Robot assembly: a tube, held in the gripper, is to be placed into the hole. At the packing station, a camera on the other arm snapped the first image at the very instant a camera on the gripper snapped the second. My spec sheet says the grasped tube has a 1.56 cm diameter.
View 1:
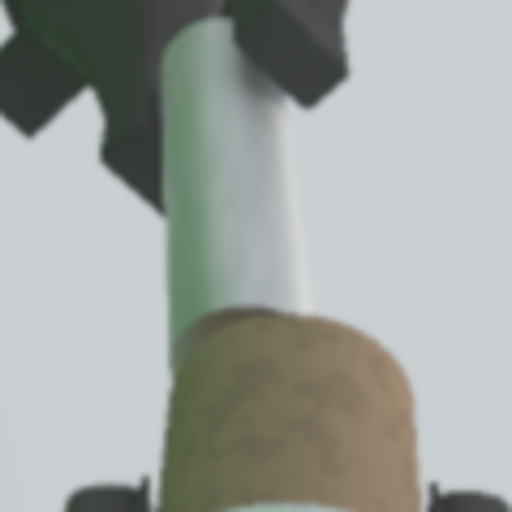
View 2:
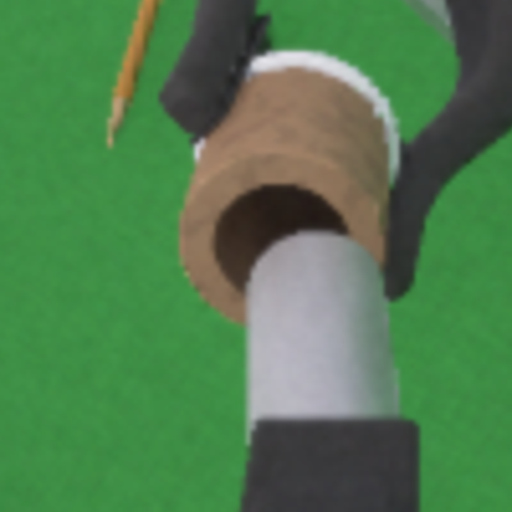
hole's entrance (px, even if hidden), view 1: [291, 409]
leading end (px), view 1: [244, 364]
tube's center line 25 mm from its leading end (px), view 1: [233, 219]
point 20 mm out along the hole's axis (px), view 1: [293, 288]
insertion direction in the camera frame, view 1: [-0.01, 0.62, -0.78]
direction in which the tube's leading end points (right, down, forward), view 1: [0.07, 0.64, -0.76]
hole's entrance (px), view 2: [282, 246]
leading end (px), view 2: [316, 289]
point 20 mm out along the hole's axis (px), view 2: [269, 333]
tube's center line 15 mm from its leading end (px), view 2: [321, 363]
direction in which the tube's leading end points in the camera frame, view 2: [-0.11, -0.33, 0.94]
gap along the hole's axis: 5.6 mm
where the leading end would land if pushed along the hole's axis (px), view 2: [318, 266]
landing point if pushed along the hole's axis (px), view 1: [242, 399]
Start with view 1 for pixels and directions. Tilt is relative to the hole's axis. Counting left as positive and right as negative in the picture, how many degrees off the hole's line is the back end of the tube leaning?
5°
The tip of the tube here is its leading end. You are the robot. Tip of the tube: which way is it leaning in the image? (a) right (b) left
a
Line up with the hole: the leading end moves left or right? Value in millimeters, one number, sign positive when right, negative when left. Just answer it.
4.9
